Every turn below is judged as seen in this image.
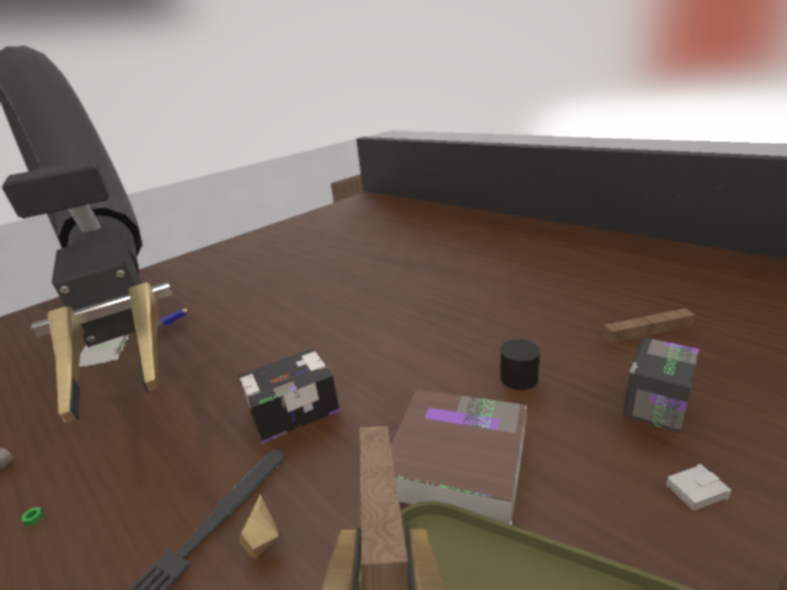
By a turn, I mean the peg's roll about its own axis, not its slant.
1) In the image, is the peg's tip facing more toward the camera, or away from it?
away
